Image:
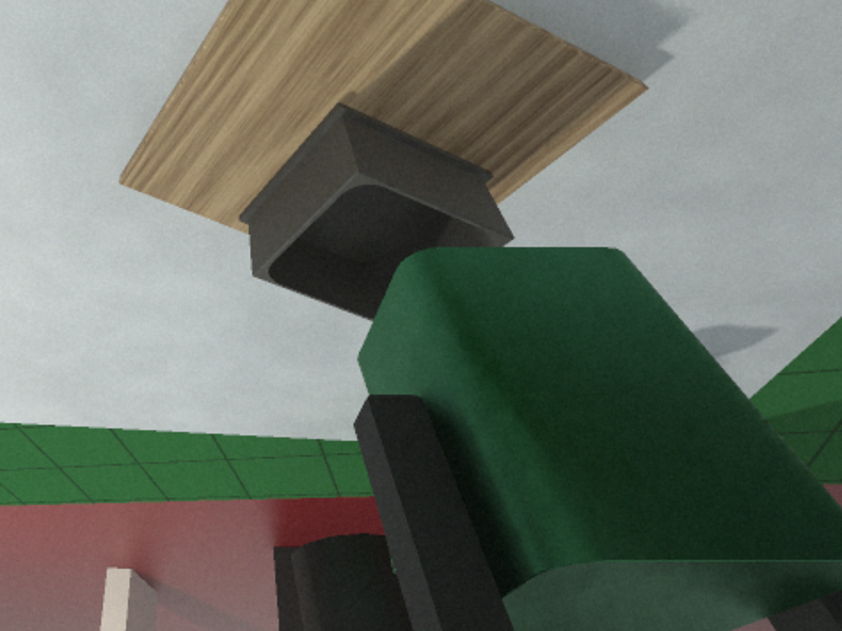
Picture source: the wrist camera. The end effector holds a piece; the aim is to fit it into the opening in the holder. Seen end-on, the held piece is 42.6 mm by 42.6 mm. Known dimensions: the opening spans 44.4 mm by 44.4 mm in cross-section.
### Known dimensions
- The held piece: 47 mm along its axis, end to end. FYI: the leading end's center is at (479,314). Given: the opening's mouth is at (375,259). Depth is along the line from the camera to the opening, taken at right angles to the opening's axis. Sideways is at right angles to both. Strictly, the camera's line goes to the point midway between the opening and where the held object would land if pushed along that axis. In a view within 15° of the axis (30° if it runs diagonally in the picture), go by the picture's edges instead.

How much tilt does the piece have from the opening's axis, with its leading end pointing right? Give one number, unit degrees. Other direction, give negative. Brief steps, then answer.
Leading end at (479,314)
30 mm back along its center line: (566,476)
If it were straight, that would be at (548,476)
The difference has a component of 18.9 px right
At about 7.02 px/mm, that's 18.9 / 7.02 = 2.7 mm
Its rear end leans asin(2.7 / 30) = 5° that way, so its leading end points left
Final answer: -5
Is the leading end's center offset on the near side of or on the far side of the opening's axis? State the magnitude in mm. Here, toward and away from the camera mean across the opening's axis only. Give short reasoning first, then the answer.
Leading end at (479,314), opening at (375,259)
Gap along the axis ≈ 28.3 mm
Pushed straight in, it lands at (435,212)
Its miss has a component of 32.4 px to the near side
Scale that way ≈ 2.57 px/mm
Offset = 32.4 / 2.57 = 12.6 mm
Final answer: Near side, 12.6 mm
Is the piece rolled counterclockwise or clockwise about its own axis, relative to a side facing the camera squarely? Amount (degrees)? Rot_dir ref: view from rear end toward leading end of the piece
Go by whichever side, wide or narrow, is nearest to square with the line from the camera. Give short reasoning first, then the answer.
Across its leading end, its midline runs from (375,314) to (583,314)
Square to the camera, that would run from (378,347) to (594,278)
So it's rolled about 35° clockwise
Final answer: Clockwise, 35°
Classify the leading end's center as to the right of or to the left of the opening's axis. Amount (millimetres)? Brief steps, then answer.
Leading end at (479,314), opening at (375,259)
Gap along the axis ≈ 28.3 mm
Pushed straight in, it lands at (435,212)
Its miss has a component of 72.8 px right
Scale that way ≈ 4.22 px/mm
Offset = 72.8 / 4.22 = 17.3 mm
Final answer: Right, 17.3 mm
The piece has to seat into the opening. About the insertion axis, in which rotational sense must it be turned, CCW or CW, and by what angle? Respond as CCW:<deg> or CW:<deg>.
CW:24
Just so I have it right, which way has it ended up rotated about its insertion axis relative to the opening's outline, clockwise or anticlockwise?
Anticlockwise
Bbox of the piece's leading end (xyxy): [351, 246, 640, 369]
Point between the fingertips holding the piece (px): (529,406)
